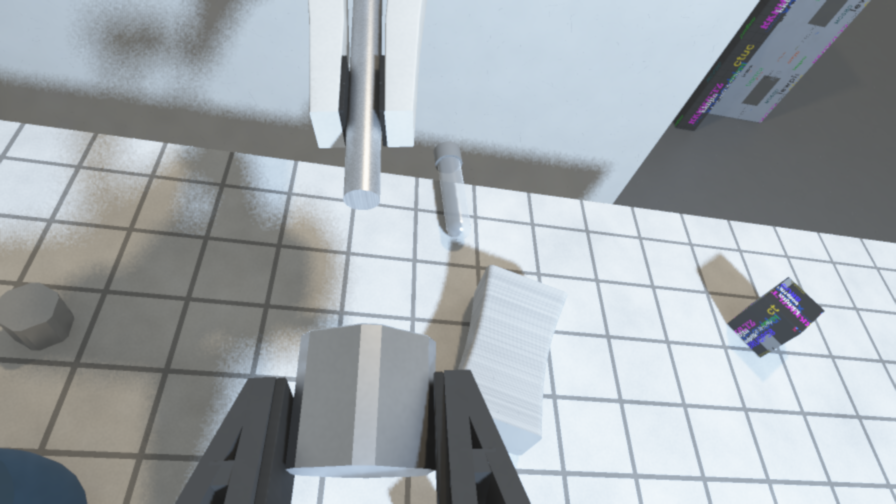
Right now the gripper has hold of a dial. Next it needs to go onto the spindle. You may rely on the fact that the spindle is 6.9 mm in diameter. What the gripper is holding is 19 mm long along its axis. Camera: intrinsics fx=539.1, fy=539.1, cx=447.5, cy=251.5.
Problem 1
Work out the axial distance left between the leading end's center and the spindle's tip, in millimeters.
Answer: 28
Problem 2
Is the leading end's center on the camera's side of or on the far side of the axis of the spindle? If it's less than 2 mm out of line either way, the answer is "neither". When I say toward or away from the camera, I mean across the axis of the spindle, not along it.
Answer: neither
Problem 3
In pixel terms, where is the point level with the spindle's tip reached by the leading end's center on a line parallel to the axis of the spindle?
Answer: [371, 199]
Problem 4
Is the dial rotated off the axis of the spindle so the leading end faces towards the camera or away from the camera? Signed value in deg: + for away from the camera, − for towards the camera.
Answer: -2
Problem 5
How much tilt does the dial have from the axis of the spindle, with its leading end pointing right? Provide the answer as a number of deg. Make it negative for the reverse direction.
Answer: 2
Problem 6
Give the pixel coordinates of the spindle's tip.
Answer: [361, 200]
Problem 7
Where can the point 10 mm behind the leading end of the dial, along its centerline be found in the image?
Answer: [364, 408]
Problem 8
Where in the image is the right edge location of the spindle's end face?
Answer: [380, 200]
